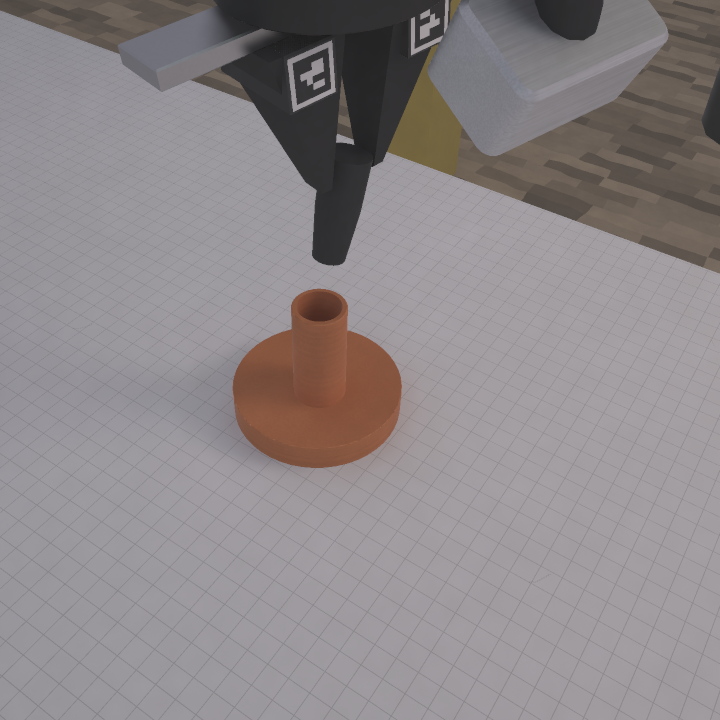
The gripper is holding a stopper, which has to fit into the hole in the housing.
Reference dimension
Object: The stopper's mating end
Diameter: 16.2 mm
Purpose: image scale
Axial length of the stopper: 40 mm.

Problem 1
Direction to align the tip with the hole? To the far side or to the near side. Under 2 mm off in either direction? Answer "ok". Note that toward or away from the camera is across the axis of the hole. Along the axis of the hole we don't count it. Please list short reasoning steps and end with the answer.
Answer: Tip at (328, 256), hole at (319, 306)
Gap along the axis ≈ 16.0 mm
Pushed straight in, it lands at (328, 290)
Its miss has a component of 15.4 px to the far side
Scale that way ≈ 1.75 px/mm
Offset = 15.4 / 1.75 = 8.8 mm
=> near side
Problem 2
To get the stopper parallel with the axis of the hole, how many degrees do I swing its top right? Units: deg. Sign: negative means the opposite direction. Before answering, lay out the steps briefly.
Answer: Tip at (328, 256)
30 mm back along its center line: (342, 180)
If it were straight, that would be at (329, 184)
The difference has a component of 13.7 px right
At about 2.97 px/mm, that's 13.7 / 2.97 = 4.6 mm
Its top leans asin(4.6 / 30) = 9° that way, so its tip points left
=> -9
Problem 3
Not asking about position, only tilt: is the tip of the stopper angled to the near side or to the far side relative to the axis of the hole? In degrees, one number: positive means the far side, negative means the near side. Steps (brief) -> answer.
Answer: If it were straight, the stopper would be seen about 53° from end-on
It's seen about 60° from end-on
Its top leans 60 - 53 = 7° to the far side, so its tip points to the near side
=> -7
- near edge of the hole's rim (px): (319, 321)
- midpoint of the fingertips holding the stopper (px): (344, 174)
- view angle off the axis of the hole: 49 degrees
